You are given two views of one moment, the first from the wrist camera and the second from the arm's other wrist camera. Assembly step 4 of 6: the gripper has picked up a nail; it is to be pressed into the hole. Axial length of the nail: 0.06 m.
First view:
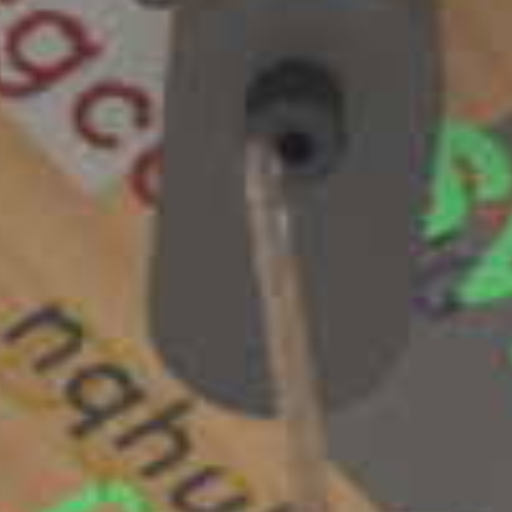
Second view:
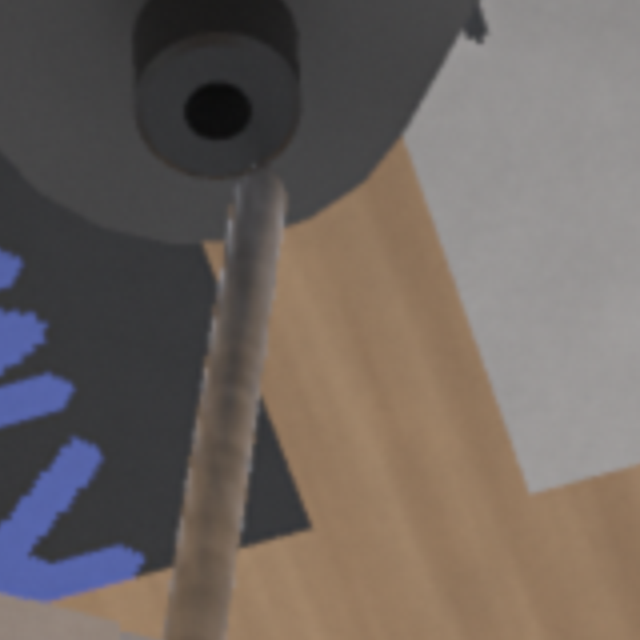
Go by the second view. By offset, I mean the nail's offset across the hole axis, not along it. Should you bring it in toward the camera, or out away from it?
In toward the camera
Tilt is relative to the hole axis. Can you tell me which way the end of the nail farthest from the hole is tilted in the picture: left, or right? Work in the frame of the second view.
Left
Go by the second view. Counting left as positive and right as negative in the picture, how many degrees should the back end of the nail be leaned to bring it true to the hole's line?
-6°
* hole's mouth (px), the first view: (294, 147)
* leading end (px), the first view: (256, 131)
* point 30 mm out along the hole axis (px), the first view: (286, 431)
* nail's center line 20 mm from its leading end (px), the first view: (281, 300)
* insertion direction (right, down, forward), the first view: [0.04, -0.58, 0.82]
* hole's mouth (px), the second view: (217, 111)
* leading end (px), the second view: (265, 158)
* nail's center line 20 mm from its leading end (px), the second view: (225, 429)
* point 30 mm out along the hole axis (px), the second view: (237, 540)
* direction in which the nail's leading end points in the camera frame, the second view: [0.13, -0.50, 0.85]
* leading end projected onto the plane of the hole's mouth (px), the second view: (265, 156)
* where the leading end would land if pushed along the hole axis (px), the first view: (256, 130)
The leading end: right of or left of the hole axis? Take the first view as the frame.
left
